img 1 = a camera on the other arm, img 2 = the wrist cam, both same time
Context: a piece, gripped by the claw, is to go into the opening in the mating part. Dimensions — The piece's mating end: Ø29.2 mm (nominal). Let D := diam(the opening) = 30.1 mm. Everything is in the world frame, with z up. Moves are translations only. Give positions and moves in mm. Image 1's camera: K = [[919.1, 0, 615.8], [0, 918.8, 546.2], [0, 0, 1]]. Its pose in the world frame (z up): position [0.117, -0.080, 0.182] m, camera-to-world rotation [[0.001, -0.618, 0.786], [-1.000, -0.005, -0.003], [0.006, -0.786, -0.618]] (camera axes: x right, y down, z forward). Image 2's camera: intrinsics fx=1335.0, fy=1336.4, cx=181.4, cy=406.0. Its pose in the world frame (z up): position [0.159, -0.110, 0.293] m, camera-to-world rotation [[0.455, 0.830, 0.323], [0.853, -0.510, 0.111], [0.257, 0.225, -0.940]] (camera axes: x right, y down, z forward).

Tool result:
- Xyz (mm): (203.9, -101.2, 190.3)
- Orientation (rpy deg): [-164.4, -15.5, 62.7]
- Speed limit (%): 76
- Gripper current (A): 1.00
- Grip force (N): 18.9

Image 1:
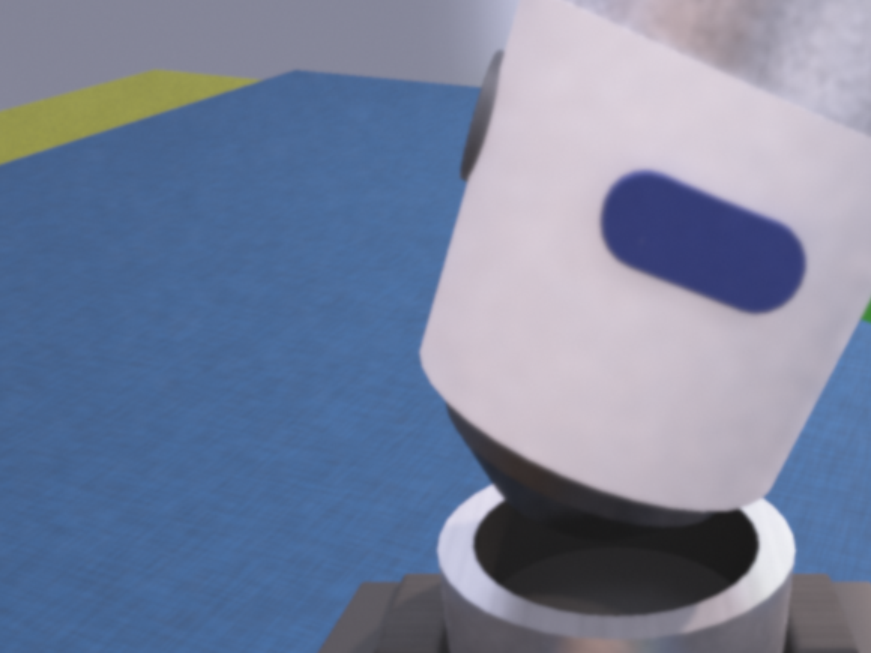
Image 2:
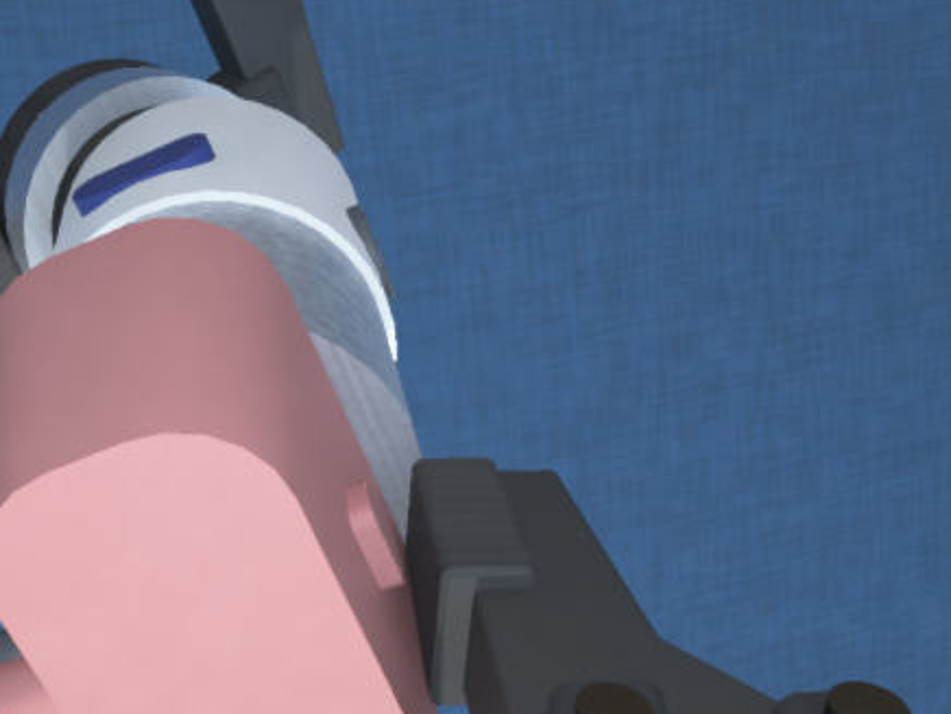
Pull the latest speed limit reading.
76%

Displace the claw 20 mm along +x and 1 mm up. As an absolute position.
(223.9, -101.2, 191.3)
